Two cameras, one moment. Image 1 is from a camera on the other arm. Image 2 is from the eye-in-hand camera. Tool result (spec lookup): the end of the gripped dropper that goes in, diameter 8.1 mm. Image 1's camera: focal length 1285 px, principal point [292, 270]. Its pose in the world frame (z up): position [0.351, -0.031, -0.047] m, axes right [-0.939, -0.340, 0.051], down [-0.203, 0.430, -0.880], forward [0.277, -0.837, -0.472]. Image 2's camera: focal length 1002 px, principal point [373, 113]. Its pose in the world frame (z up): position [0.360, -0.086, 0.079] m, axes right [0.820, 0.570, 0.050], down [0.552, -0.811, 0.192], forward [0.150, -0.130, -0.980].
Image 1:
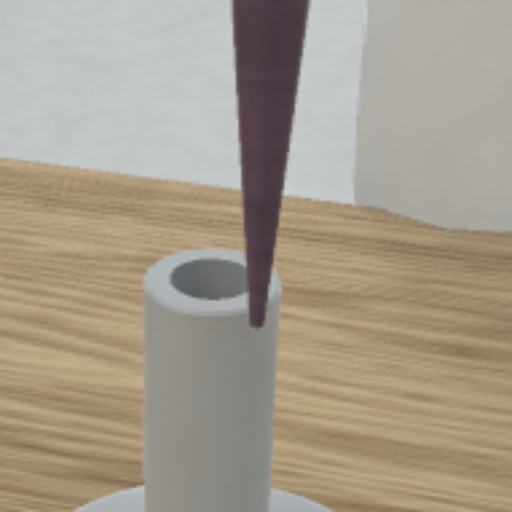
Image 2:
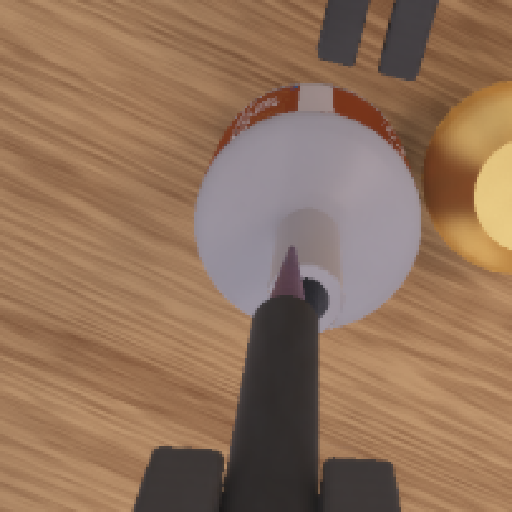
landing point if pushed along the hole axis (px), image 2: [291, 249]
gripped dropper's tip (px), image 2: [291, 249]
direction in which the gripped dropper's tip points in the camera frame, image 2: [-0.05, -0.19, 0.98]
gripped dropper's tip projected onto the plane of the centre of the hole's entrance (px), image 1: [256, 325]
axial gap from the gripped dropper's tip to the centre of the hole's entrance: 0 mm
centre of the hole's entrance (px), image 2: [305, 300]
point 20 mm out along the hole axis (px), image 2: [303, 340]
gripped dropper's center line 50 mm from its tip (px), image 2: [283, 351]
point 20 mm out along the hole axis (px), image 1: [216, 118]
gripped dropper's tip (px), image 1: [256, 324]
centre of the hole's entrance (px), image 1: [212, 278]
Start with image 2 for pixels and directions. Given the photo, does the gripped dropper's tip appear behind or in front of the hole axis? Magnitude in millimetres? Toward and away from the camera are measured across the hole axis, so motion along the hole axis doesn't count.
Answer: in front, 11 mm
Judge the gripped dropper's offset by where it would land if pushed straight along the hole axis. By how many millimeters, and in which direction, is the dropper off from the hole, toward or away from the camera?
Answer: 11 mm toward the camera
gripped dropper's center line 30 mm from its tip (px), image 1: [268, 63]
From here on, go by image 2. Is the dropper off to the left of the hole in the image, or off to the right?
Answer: It's off to the left.
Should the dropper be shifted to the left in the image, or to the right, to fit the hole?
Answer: It should be shifted to the right.
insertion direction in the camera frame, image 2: [-0.05, -0.19, 0.98]
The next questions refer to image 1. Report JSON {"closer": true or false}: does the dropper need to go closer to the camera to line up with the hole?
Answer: {"closer": false}
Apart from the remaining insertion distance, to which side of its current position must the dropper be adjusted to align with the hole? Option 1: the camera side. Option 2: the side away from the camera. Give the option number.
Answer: 2
